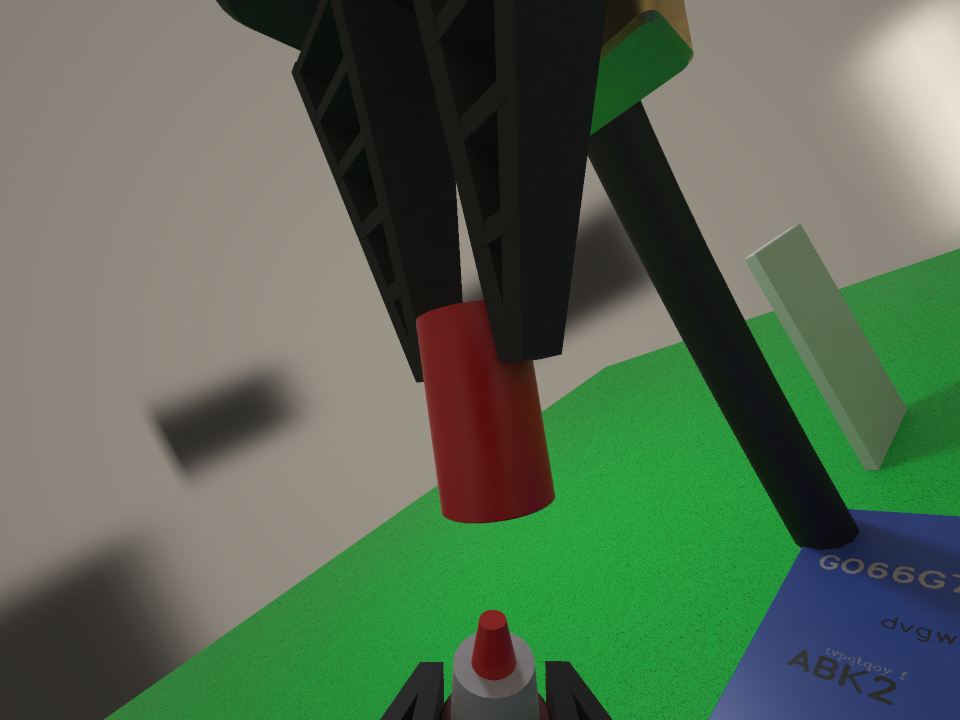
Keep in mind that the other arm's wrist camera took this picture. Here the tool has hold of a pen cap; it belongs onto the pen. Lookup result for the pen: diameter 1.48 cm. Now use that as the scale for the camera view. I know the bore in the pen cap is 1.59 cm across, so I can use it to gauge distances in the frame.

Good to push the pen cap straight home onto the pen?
No. Swing the pen cap's back end 7° right and 9° toward the camera, pivoting on its leading end. Shift the pen cap 1.4 mm left and 0.8 mm away from the camera. Then guide it straight on.
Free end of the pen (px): (492, 619)
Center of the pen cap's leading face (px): (498, 503)
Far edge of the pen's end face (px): (492, 609)
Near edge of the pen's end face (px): (492, 629)
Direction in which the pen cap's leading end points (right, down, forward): [0.15, 0.98, -0.10]
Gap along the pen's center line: 19.7 mm
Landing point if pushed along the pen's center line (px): (501, 623)
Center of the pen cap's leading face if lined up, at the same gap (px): (489, 501)
